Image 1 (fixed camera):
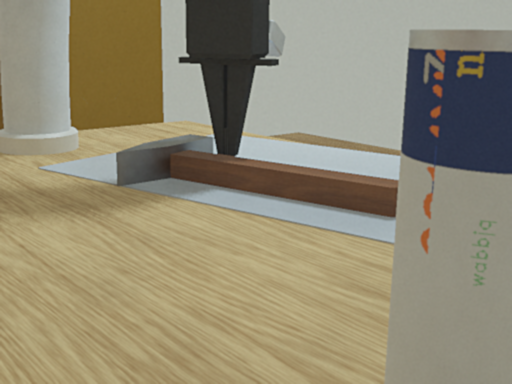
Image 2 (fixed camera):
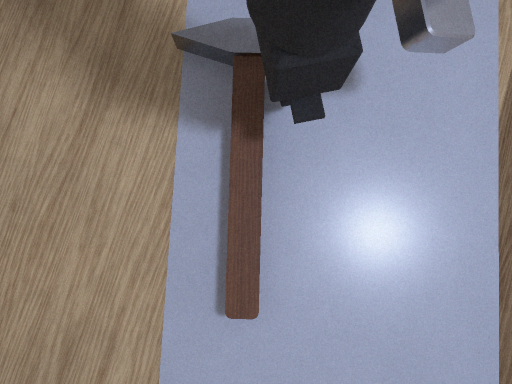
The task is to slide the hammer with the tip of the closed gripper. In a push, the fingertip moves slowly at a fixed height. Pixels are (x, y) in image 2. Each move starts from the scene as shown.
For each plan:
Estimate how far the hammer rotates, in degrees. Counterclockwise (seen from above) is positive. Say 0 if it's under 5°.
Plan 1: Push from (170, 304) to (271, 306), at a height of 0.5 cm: 11
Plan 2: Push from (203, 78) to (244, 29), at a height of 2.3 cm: -27
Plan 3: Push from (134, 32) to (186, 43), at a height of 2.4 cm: 0
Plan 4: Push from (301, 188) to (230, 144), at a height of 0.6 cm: -23
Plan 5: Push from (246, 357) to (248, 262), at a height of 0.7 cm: 0
